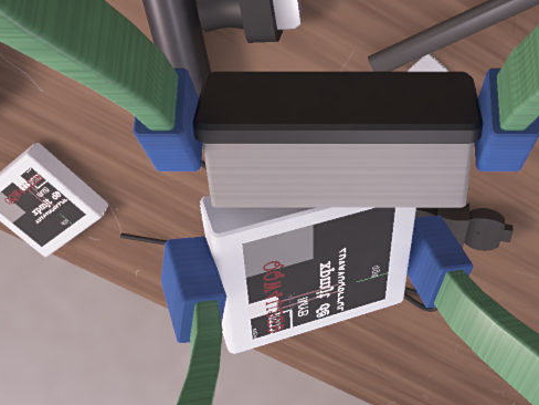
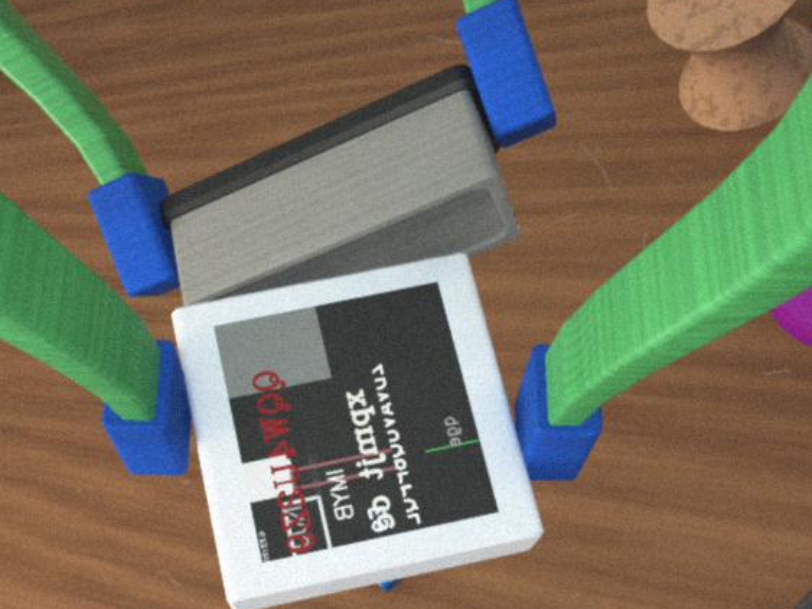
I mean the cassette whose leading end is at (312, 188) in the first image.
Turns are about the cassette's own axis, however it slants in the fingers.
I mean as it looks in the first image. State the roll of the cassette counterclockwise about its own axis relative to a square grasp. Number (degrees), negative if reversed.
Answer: 2

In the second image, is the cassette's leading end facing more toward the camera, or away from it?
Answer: Away

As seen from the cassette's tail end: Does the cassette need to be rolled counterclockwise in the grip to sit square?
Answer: Yes
